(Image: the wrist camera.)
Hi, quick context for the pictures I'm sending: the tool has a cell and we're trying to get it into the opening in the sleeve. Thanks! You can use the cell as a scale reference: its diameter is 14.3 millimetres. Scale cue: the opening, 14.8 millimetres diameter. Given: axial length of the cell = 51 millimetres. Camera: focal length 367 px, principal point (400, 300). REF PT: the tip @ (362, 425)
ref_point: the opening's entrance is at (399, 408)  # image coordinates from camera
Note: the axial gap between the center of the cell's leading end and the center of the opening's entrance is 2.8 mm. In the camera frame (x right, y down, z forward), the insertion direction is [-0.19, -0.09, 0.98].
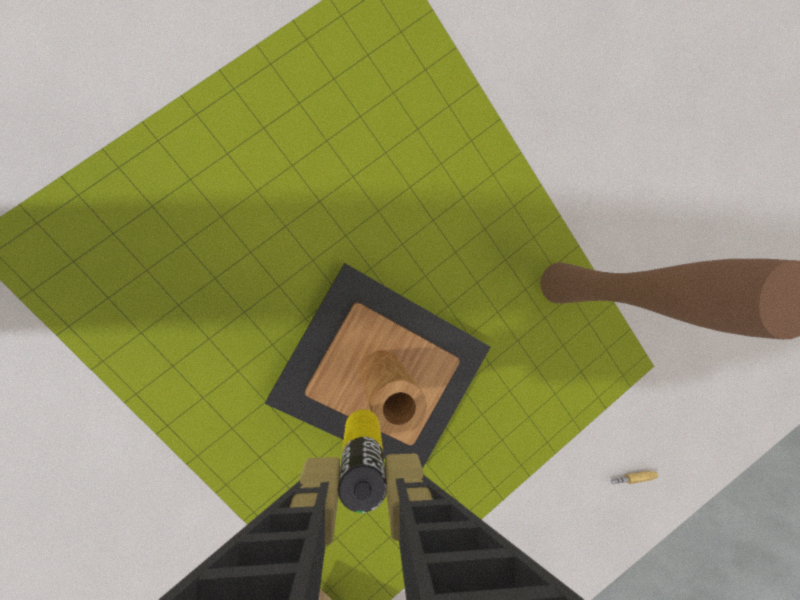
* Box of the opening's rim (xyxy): [382, 392, 415, 424]
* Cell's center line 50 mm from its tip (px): (362, 489)
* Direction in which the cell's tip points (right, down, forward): [-0.10, -0.03, 0.99]
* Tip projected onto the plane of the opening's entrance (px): (362, 422)
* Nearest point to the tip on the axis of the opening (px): (400, 411)

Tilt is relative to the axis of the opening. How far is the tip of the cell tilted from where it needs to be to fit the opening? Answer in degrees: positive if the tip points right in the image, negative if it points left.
+4°

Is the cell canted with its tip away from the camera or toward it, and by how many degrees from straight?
Tip away from the camera, 5°
